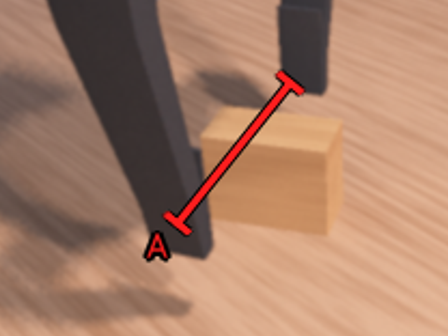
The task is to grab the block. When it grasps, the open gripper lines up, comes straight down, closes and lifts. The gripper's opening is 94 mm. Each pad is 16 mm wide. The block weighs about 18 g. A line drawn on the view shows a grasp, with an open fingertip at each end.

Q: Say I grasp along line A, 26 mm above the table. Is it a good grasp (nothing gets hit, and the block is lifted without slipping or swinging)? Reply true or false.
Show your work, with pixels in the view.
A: Open fingertips: (177, 223) and (290, 82)
Way in: clear.
The fingers overlap it by 7 mm from their tips.
Width at the pads: 21 mm
Once gripped, the pads press on it head-on.
Weight: about 18 g
Center of mass: (275, 170), 11 mm horizontally from the middle of where it's gripped
The pads can hold that.
Answer: true
